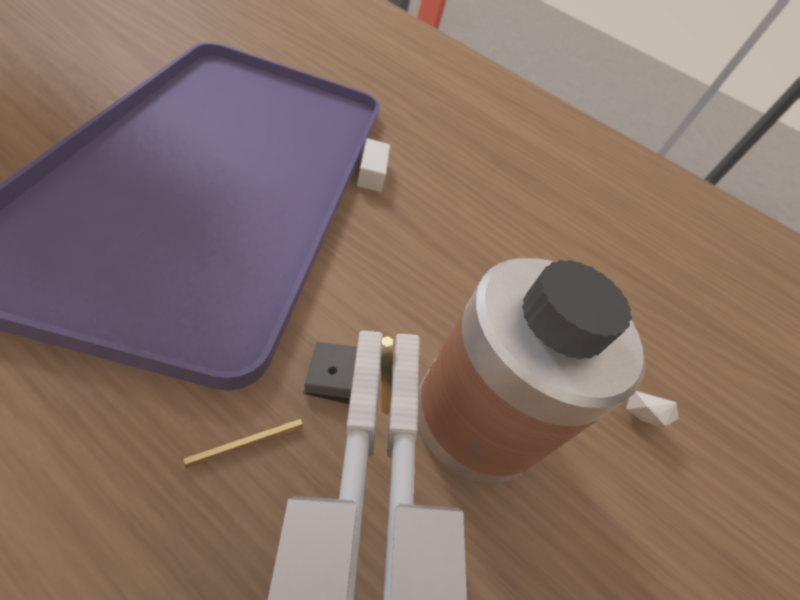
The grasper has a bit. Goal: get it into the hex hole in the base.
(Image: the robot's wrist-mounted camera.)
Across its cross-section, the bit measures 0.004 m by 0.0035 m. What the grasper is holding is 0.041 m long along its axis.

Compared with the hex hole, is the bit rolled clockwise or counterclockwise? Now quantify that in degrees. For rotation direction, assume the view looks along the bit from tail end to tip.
Can't tell exactly from this view: probably between 6° clockwise and 22° counterclockwise. I'd look again from closer, or from another side.

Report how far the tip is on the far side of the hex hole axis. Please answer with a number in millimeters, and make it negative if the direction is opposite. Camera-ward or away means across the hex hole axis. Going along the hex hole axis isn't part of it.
-22.9

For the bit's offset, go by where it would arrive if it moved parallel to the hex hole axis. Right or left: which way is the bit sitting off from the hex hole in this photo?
right

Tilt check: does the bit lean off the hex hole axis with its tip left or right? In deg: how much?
Right, 1°

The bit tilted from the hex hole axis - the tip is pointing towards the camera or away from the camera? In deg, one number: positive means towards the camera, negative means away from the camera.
+1

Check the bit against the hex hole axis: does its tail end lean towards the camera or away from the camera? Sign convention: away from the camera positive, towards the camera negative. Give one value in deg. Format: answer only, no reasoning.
+1
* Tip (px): (386, 409)
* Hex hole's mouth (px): (332, 370)
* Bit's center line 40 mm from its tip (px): (387, 342)
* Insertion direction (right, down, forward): [-0.05, 0.66, 0.75]
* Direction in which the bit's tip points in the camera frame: [-0.03, 0.67, 0.74]
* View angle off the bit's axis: 28°
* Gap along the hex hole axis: 8.3 mm
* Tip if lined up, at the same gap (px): (331, 359)
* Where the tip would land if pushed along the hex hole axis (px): (385, 420)
